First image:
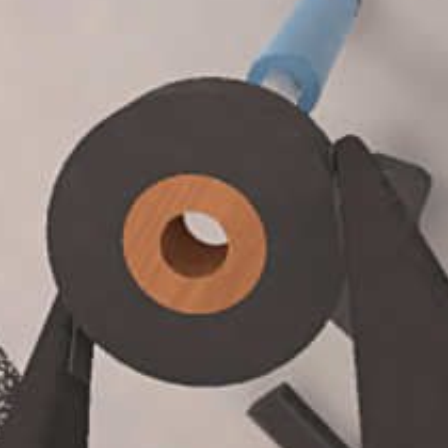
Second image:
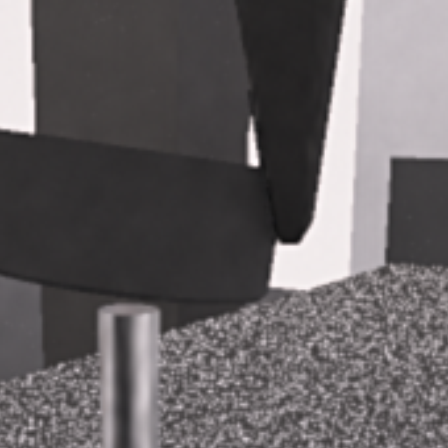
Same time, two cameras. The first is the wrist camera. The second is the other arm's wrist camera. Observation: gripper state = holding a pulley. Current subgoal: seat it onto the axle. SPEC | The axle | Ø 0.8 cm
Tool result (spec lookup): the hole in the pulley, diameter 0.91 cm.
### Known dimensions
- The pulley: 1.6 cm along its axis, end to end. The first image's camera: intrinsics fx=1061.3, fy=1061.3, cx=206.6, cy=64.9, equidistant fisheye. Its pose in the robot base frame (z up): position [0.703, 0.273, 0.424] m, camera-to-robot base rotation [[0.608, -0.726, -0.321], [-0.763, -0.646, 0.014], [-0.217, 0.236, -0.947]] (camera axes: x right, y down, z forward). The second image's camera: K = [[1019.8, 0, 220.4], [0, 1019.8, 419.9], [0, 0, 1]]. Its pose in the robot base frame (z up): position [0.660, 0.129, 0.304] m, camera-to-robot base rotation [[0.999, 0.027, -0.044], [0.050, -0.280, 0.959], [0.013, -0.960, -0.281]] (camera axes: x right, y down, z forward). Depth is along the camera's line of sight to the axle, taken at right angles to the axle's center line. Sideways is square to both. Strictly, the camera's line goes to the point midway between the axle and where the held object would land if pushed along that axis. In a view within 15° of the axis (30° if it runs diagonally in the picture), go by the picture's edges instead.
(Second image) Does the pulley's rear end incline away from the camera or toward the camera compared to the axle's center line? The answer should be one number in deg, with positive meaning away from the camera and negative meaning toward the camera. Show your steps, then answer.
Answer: If it were straight, the pulley would be seen about 82° from end-on
It's seen about 83° from end-on
Its rear end leans 83 - 82 = 1° away from the camera, so its leading end points toward the camera
Answer: 1

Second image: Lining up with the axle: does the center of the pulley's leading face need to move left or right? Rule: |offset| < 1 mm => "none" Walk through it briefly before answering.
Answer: Leading end at x=115, y=276, axle at x=128, y=309
Gap along the axis ≈ 4.6 mm
Pushed straight on, it lands at x=115, y=310
Its miss has a component of 13.2 px left
Scale that way ≈ 7.61 px/mm
Offset = 13.2 / 7.61 = 1.7 mm
Answer: right

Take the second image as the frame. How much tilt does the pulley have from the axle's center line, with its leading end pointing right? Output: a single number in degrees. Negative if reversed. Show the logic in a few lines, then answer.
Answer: Leading end at x=115, y=276
10 mm back along its center line: x=124, y=198
If it were straight, that would be at x=113, y=197
The difference has a component of 10.3 px right
At about 7.86 px/mm, that's 10.3 / 7.86 = 1.3 mm
Its rear end leans asin(1.3 / 10) = 7° that way, so its leading end points left
Answer: -7
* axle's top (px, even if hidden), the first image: x=222, y=190
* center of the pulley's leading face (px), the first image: x=214, y=214
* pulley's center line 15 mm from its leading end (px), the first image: x=195, y=242
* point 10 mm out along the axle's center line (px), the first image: x=207, y=215
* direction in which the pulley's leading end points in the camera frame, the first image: [0.17, -0.11, 0.98]
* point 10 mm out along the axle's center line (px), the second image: x=127, y=233
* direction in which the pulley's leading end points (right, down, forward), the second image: [-0.14, 0.96, 0.24]
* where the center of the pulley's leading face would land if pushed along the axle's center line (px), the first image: x=221, y=203
